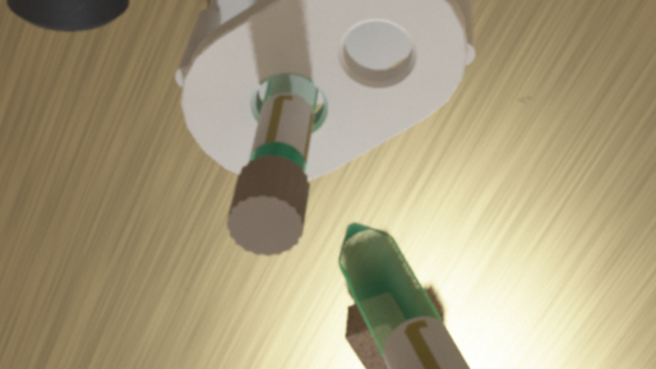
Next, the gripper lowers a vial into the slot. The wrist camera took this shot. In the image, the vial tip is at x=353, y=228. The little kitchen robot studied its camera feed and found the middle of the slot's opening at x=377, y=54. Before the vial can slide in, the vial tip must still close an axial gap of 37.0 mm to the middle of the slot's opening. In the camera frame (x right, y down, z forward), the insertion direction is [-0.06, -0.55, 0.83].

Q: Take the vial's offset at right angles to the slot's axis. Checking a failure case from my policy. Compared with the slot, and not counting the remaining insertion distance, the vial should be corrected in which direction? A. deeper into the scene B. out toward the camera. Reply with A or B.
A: B
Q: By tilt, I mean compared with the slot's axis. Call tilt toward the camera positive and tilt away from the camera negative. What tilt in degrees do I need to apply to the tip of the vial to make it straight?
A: +7°
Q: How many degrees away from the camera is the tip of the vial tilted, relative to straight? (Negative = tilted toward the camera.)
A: 7°
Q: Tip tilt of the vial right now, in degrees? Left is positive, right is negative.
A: +18°
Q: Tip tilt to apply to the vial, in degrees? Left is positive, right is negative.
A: -18°
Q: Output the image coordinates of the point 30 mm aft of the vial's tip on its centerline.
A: x=410, y=333
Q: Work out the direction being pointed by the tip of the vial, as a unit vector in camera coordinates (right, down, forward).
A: [-0.38, -0.44, 0.81]
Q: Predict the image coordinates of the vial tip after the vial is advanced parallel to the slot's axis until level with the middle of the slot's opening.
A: x=364, y=110
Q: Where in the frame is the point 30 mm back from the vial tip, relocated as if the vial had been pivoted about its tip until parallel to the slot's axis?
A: x=341, y=356
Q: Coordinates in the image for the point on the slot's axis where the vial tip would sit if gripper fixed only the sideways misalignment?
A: x=367, y=167
